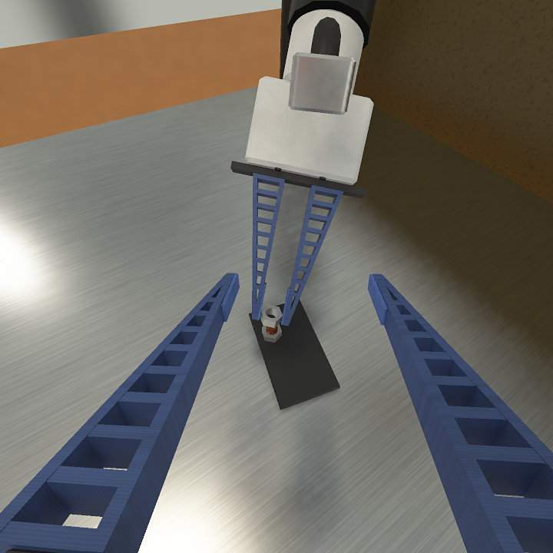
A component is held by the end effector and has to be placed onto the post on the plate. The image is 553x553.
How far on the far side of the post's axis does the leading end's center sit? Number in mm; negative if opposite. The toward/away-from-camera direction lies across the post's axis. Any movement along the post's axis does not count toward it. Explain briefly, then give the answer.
Leading end at (270, 319), post at (271, 324)
Gap along the axis ≈ 11.1 mm
Pushed straight on, it lands at (270, 325)
Its miss has a component of 1.2 px to the near side
Scale that way ≈ 1.04 px/mm
Offset = 1.2 / 1.04 = 1.2 mm
Answer: -1.2
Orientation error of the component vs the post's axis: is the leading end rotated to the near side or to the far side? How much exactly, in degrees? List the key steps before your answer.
Leading end at (270, 319)
10 mm back along its center line: (272, 311)
If it were straight, that would be at (270, 313)
The difference has a component of 1.5 px to the far side
At about 1.08 px/mm, that's 1.5 / 1.08 = 1.4 mm
Its top leans asin(1.4 / 10) = 8° that way, so its leading end points to the near side
Answer: Near side, 8°
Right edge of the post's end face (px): (277, 324)
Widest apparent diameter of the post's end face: 11 px
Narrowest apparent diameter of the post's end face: 10 px
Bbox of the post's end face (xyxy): [266, 319, 277, 329]
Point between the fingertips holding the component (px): (270, 321)
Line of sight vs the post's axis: 28°
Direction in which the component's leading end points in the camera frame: [-0.15, 0.70, 0.69]
